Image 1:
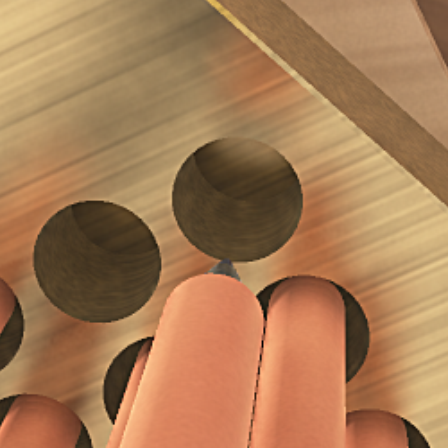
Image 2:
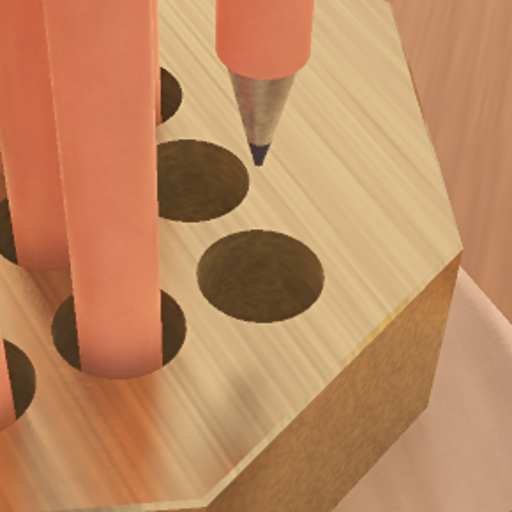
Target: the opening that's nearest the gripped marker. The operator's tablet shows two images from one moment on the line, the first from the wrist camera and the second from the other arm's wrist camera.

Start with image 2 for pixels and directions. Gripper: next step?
It's lined up and straight, so slide it straight in.
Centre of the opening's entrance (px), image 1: (237, 200)
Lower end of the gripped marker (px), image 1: (226, 262)
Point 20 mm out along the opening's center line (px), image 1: (225, 250)
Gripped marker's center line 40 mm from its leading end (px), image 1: (191, 415)
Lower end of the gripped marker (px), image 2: (258, 163)
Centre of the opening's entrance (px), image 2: (260, 275)
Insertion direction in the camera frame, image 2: [-0.08, 0.60, 0.79]
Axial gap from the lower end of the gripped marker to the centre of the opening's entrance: 2.12 cm
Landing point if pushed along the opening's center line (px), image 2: (252, 276)
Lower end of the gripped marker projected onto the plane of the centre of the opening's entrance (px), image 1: (239, 208)
